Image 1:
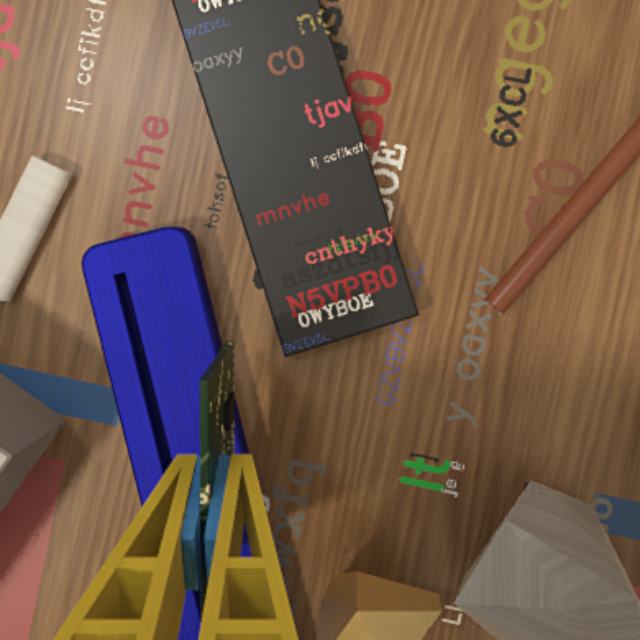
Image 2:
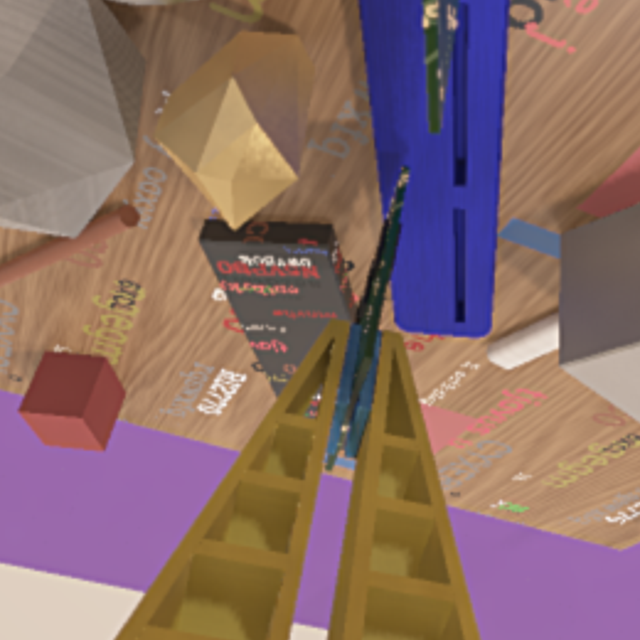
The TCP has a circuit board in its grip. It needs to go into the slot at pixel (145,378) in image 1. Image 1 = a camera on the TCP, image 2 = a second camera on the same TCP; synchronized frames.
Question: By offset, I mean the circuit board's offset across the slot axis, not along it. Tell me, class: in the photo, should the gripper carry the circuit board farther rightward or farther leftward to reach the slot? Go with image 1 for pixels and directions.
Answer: It should carry it farther leftward.

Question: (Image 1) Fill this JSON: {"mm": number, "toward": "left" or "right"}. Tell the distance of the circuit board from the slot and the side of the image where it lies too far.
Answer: {"mm": 20.2, "toward": "right"}

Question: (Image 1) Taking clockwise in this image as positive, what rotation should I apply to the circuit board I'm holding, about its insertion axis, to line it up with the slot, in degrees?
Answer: -14°

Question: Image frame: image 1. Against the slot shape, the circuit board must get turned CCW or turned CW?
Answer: CCW

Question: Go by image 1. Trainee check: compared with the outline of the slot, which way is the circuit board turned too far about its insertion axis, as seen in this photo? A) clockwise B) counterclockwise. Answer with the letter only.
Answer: A

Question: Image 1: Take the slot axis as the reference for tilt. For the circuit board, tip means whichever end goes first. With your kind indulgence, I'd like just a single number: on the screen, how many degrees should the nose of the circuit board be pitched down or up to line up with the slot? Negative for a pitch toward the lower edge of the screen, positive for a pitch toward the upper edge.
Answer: -2°

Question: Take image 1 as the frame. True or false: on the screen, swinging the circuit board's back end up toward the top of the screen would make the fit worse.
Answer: False

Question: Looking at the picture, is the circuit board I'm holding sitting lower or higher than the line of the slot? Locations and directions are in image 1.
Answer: lower

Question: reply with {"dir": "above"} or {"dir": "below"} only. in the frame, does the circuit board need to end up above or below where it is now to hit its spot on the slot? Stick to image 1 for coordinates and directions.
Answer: {"dir": "above"}

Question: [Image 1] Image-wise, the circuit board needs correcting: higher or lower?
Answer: Higher
